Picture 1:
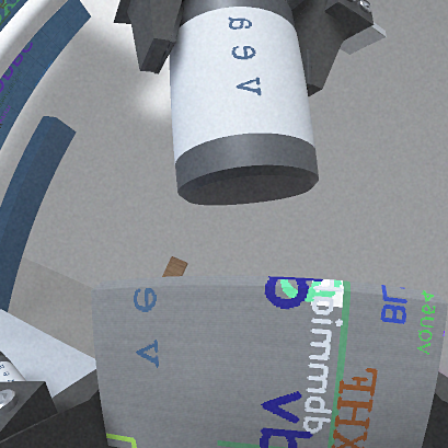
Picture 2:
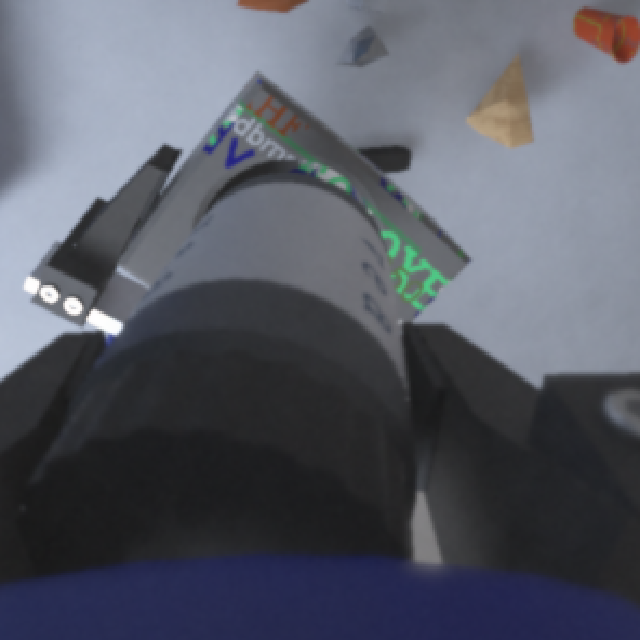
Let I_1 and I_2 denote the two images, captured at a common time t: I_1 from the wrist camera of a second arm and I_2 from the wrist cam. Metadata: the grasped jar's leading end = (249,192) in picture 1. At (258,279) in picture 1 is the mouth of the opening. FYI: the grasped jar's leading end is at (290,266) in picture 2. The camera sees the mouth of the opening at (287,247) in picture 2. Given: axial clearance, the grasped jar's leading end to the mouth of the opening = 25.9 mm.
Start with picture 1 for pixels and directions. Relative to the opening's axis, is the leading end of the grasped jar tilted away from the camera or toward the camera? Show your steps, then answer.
Leading end at (249,192)
50 mm back along its center line: (234,57)
If it were straight, that would be at (256,63)
The difference has a component of 6.6 px toward the camera
At about 1.76 px/mm, that's 6.6 / 1.76 = 3.8 mm
Its tail end leans asin(3.8 / 50) = 4° that way, so its leading end points away from the camera
Answer: Away

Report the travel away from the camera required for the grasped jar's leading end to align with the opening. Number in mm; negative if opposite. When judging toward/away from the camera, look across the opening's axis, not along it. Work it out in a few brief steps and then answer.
Picture 1: leading end at (249,192), opening at (258,279)
Picture 2: leading end at (290,266), opening at (287,247)
Let g be the gap along the axis, d the offset away from picture 1's camera, and s the offset to the right in picture 1
s ≈ -3.4 mm
In picture 1 it looks 25.8 mm out along the axis: 1.0 g - 0.02 d = 25.8
In picture 2 it looks 3.9 mm out along the axis: 0.33 g - 0.73 d + 0.6 s = 3.9
Solving: g = 25.9 mm, d = 3.6 mm
Answer: -3.6

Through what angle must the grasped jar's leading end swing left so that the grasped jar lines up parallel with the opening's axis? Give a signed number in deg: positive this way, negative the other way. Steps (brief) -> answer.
Leading end at (249,192)
50 mm back along its center line: (234,57)
If it were straight, that would be at (256,63)
The difference has a component of 21.4 px left
At about 3.21 px/mm, that's 21.4 / 3.21 = 6.7 mm
Its tail end leans asin(6.7 / 50) = 8° that way, so its leading end points right
Answer: 8
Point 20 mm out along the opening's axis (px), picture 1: (260,208)
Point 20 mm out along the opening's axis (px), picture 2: (293,277)
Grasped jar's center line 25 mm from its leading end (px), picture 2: (276,319)
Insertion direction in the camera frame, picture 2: [-0.01, -0.54, 0.84]
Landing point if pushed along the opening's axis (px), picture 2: (283,228)
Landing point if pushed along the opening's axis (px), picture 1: (245,279)

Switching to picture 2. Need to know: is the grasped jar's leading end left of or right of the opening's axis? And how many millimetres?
Left, 0.3 mm
